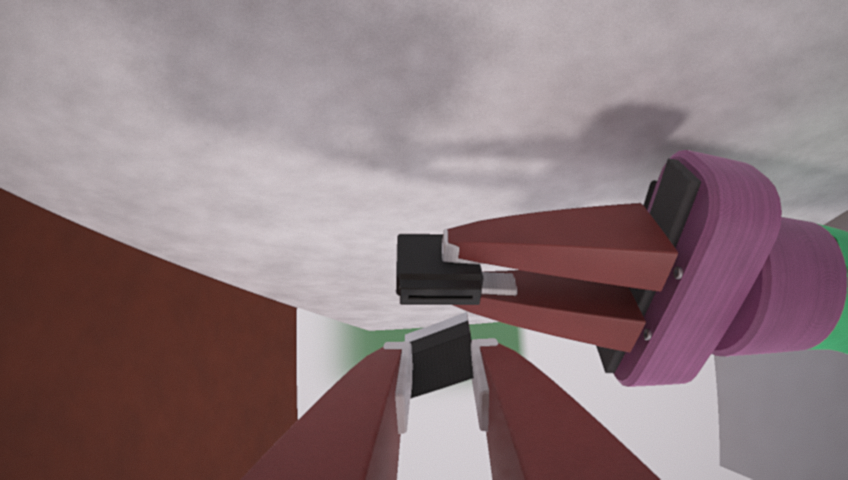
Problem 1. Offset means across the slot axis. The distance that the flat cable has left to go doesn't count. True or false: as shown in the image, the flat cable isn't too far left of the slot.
False
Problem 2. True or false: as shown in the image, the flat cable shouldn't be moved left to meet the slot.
True
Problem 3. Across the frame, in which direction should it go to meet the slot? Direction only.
right
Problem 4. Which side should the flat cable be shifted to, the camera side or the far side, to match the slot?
The far side, 3.0 mm.
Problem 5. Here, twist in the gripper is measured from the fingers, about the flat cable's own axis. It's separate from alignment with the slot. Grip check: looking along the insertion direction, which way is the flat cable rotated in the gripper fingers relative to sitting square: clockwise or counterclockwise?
Counterclockwise
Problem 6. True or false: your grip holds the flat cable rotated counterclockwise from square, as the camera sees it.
True
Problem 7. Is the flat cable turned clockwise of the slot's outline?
No.
